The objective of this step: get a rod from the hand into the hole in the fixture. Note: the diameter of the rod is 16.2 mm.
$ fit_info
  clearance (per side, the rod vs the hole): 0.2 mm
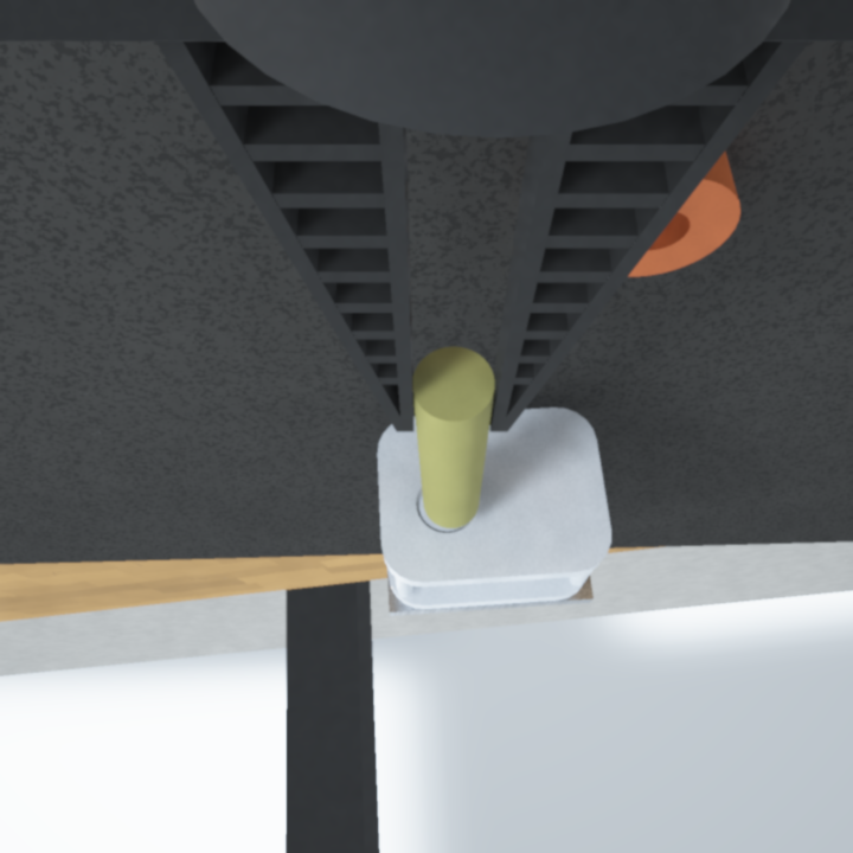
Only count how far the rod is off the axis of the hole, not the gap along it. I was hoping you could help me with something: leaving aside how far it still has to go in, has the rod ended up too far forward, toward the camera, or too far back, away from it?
forward
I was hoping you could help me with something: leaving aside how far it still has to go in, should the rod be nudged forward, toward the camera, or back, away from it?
back
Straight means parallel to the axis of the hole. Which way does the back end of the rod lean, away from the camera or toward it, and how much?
Toward the camera, 2 degrees.
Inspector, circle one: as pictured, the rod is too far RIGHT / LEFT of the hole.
Right
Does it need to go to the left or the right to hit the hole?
left
